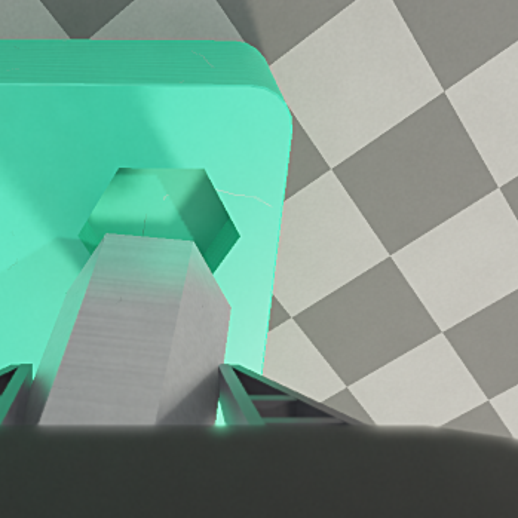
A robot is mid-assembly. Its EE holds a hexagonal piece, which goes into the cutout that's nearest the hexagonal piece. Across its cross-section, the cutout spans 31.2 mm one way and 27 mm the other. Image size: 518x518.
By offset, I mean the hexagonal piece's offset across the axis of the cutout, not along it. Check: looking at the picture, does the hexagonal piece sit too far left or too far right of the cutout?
Too far left
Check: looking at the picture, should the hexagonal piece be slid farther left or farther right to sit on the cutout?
Farther right
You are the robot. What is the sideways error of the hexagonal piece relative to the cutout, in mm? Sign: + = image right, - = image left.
-3 mm
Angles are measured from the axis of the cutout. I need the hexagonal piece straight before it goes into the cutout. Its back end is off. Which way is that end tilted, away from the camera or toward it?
Away from the camera.
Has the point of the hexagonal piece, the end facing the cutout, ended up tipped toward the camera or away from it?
Toward the camera
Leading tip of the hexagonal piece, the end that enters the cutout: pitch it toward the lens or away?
Away
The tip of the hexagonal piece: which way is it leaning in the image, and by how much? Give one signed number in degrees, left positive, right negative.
-10.3°
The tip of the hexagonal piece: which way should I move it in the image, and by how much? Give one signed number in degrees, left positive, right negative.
10.3°
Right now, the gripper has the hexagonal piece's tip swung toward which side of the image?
Right
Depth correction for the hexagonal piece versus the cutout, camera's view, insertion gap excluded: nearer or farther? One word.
nearer
